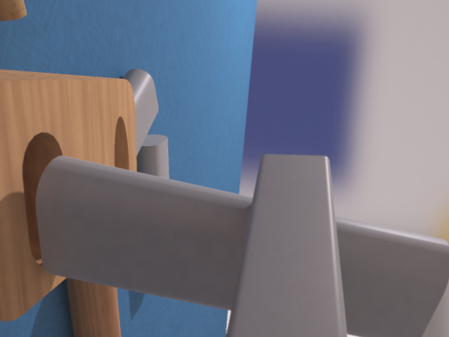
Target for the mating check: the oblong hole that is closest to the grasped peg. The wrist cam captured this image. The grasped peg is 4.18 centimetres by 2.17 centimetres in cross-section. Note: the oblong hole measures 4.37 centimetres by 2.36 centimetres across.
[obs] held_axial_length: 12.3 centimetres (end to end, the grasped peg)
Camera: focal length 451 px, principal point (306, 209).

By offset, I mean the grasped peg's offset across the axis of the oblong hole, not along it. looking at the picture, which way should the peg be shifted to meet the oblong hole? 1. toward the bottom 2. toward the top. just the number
2
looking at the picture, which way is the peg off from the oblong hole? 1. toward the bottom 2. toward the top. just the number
1
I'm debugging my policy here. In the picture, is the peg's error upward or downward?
Downward
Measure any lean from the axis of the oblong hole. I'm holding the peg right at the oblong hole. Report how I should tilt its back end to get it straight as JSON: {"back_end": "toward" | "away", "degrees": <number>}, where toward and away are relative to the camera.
{"back_end": "toward", "degrees": 2.3}
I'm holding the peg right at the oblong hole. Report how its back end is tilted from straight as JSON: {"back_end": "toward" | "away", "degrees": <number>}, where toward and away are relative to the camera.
{"back_end": "away", "degrees": 2.3}
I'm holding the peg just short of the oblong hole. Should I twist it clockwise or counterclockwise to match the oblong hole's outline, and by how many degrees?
Clockwise, 15.5 degrees.
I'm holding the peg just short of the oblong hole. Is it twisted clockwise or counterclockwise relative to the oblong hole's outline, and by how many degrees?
Counterclockwise, 15.5 degrees.
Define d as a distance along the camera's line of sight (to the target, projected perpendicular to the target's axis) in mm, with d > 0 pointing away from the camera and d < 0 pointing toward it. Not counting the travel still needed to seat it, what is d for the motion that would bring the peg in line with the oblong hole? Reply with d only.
1
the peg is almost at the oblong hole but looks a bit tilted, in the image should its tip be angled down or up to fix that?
its tip should be angled down.
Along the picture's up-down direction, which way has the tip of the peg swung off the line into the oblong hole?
Upward
